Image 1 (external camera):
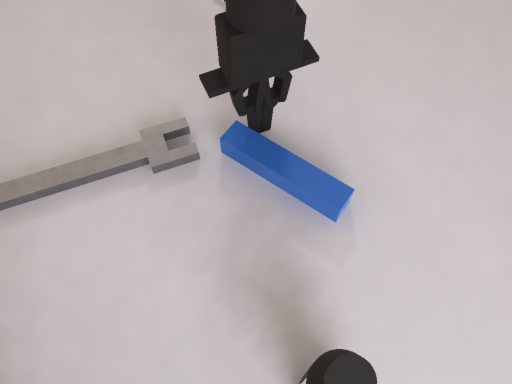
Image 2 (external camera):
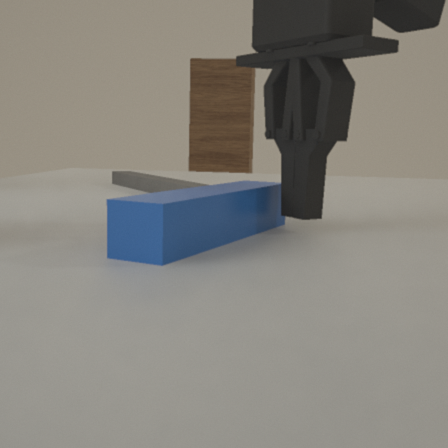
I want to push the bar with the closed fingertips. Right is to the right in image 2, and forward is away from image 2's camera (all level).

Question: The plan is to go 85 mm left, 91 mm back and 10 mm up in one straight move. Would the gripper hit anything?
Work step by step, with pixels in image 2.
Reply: Path of the gripper's tip: [301, 217] to [115, 218]
Height above the table: 7 mm to 17 mm
After 12 mm, a finger hits the bar at [267, 186].
Answer: Yes.
